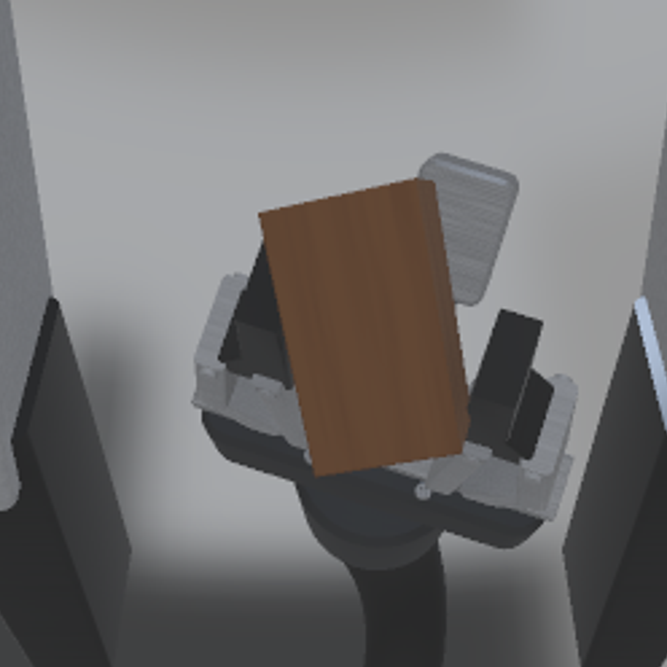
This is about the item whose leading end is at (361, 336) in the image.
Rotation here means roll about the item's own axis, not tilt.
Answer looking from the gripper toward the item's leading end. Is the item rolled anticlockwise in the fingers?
No
